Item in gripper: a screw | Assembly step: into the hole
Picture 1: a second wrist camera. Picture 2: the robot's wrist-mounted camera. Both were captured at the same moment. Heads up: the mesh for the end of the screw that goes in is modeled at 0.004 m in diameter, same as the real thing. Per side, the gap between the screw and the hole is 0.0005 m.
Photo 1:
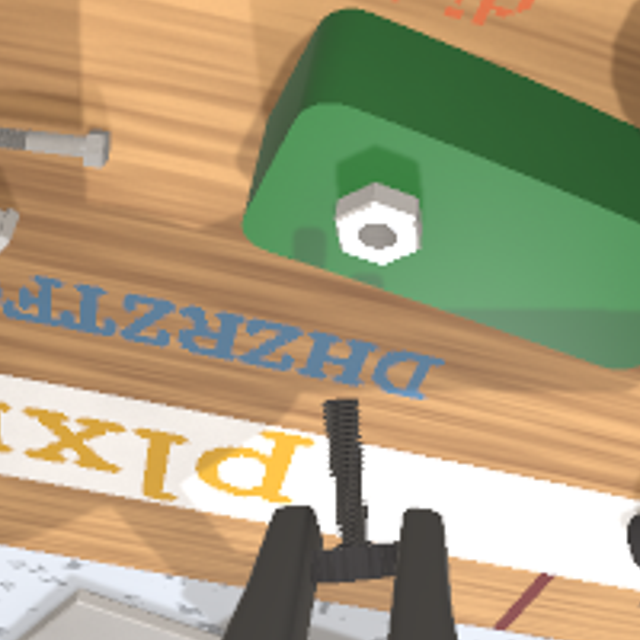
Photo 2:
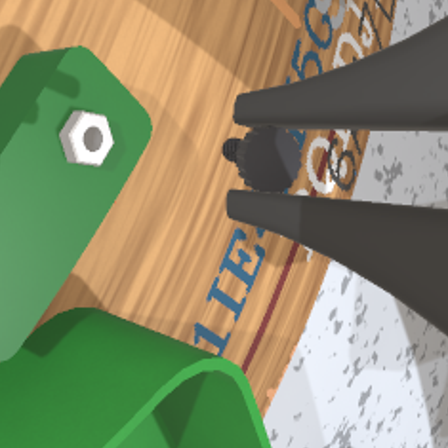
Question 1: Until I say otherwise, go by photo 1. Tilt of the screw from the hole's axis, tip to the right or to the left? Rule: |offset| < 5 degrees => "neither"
Left
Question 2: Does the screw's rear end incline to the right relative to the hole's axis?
Yes
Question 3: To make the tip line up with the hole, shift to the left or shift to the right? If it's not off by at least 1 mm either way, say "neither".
Right
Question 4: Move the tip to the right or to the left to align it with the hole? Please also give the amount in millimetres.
Right, 2 mm
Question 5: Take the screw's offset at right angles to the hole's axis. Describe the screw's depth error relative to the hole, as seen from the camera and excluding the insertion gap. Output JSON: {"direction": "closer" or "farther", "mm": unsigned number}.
{"direction": "closer", "mm": 7}
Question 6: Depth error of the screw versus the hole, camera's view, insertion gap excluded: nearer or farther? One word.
nearer
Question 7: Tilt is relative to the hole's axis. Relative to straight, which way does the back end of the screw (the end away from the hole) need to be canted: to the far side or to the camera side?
Camera side
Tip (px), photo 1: (340, 400)
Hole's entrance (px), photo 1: (377, 236)
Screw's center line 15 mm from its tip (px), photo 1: (354, 547)
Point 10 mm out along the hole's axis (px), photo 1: (369, 299)
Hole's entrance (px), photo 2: (93, 139)
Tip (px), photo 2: (232, 149)
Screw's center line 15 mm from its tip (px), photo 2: (265, 158)
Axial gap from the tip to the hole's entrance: 30 mm
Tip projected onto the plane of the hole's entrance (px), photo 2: (121, 143)
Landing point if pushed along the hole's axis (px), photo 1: (369, 193)
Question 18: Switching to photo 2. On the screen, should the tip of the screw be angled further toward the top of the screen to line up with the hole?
No
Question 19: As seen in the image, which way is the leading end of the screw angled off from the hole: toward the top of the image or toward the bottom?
top
